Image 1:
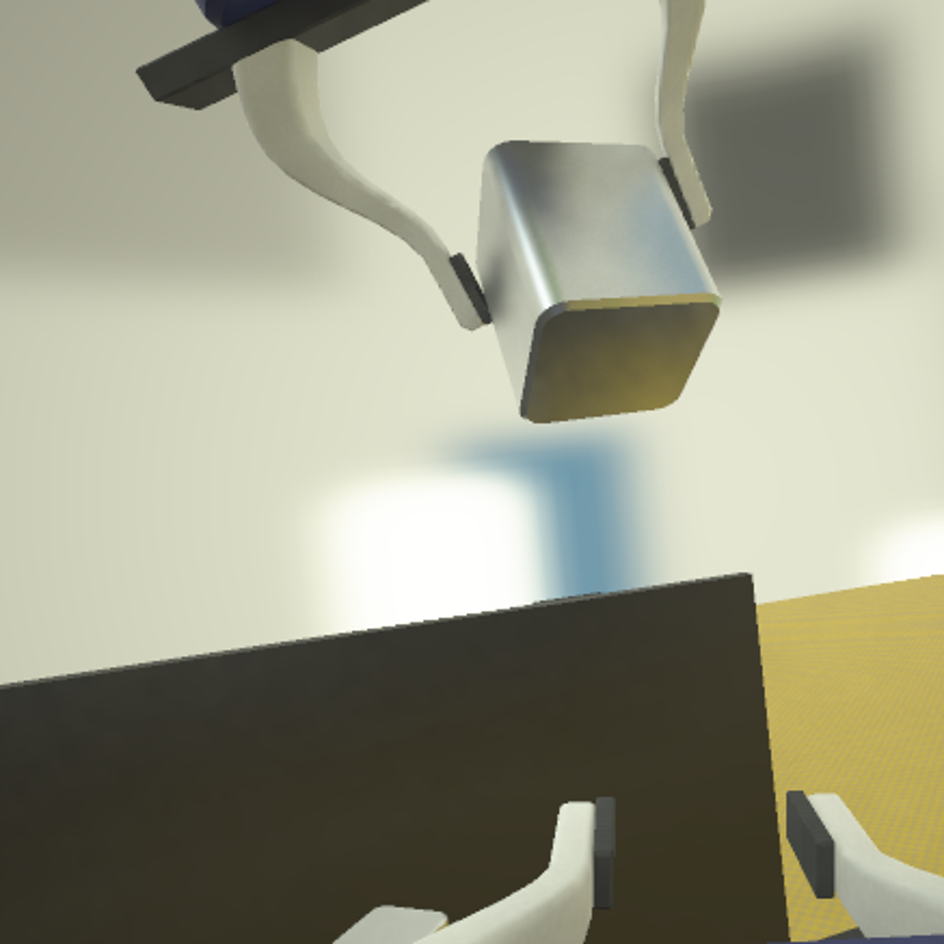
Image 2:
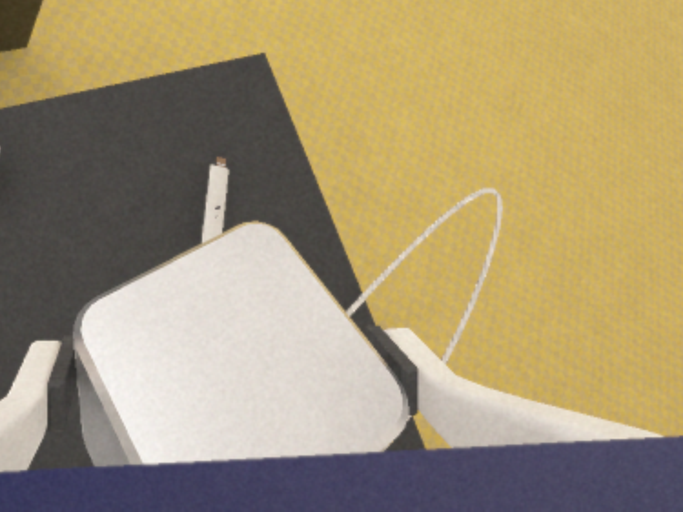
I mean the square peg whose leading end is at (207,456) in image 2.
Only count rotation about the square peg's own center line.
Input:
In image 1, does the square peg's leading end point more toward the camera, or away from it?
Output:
Toward

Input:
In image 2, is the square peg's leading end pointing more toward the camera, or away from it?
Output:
Away

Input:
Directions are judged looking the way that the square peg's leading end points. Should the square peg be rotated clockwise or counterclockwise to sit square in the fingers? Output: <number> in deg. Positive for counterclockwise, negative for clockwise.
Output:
-29
